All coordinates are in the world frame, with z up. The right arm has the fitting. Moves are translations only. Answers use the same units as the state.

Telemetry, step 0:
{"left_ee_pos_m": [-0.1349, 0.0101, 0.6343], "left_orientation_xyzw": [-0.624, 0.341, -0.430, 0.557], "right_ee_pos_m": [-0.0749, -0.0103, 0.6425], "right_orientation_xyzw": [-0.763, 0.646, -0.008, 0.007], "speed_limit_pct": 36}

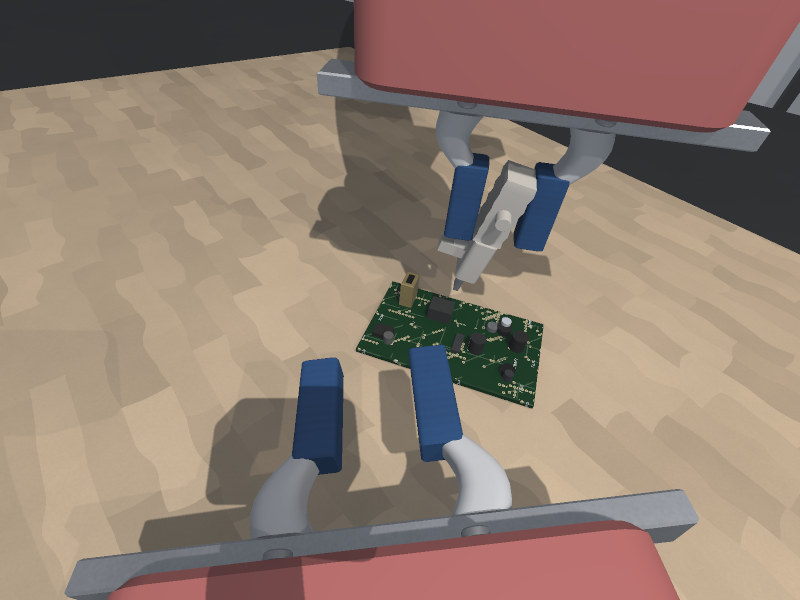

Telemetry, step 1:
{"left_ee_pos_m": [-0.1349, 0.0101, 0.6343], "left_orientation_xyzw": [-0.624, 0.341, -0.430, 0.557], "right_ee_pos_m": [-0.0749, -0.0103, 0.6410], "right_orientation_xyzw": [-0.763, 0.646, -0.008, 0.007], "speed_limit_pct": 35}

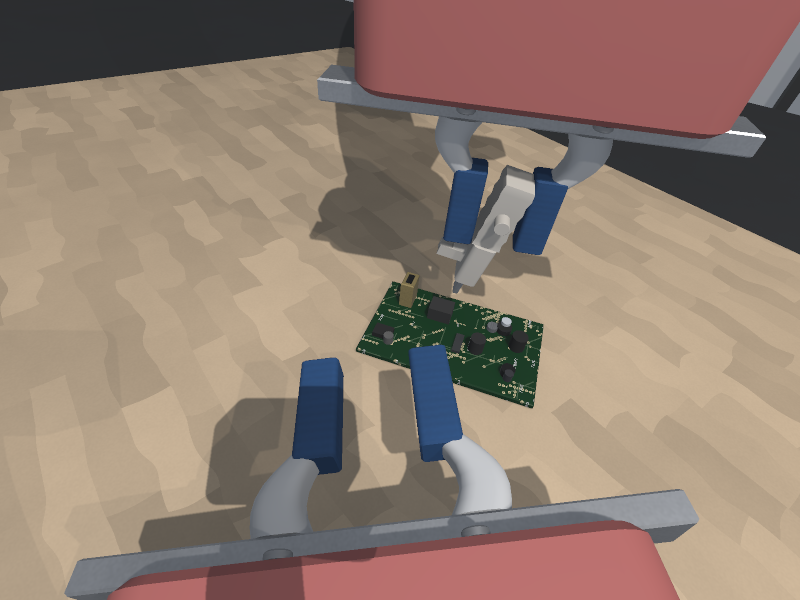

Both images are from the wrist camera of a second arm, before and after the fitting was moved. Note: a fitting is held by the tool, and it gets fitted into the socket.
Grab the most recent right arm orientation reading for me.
[-0.763, 0.646, -0.008, 0.007]

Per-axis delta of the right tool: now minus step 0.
[0.0000, 0.0000, -0.0015]
